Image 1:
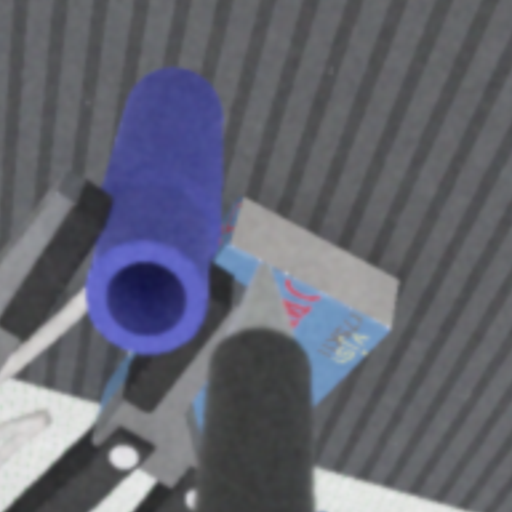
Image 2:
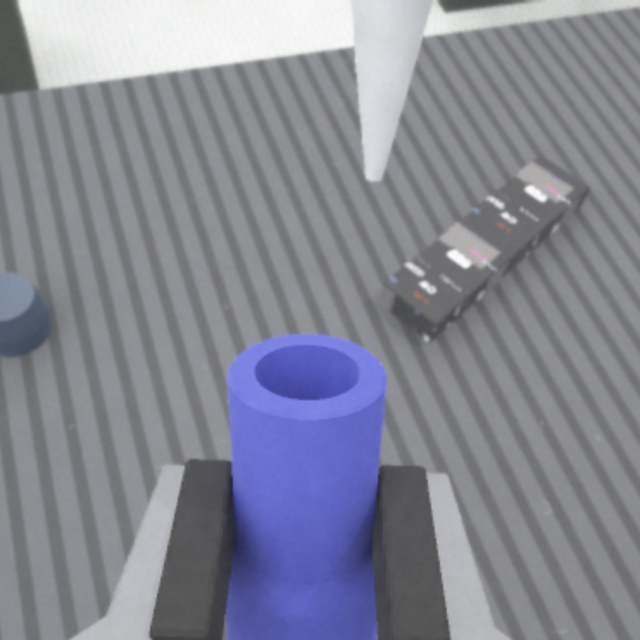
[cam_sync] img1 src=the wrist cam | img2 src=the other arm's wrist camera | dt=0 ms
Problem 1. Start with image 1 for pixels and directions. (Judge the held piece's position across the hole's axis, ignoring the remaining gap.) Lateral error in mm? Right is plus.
15.3 mm

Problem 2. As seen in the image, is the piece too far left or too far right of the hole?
Too far right

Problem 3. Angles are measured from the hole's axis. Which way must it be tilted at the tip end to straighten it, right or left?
left

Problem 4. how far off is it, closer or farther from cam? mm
closer, 11.7 mm

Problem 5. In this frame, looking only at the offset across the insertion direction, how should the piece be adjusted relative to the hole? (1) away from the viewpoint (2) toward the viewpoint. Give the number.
1

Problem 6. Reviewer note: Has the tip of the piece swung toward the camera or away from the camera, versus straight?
The tip has swung 6° toward the camera.
